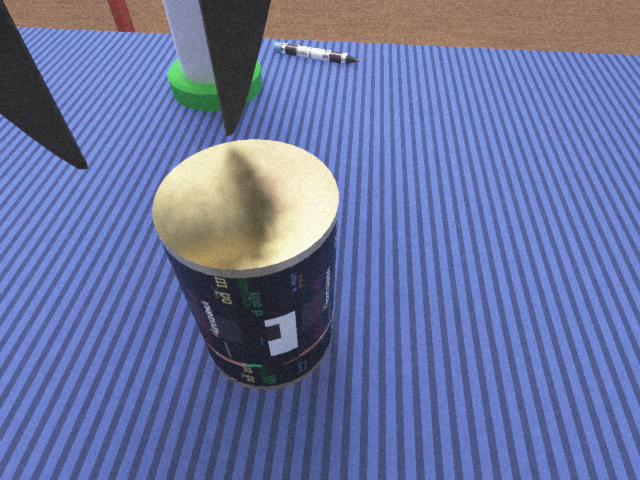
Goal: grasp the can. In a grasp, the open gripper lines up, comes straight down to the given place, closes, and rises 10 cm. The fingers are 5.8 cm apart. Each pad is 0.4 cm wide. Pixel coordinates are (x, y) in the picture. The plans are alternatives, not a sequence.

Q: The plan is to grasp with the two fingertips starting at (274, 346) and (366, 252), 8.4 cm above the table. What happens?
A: The fingers miss it, and close on air.

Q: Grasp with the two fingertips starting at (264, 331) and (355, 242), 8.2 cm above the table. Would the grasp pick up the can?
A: No
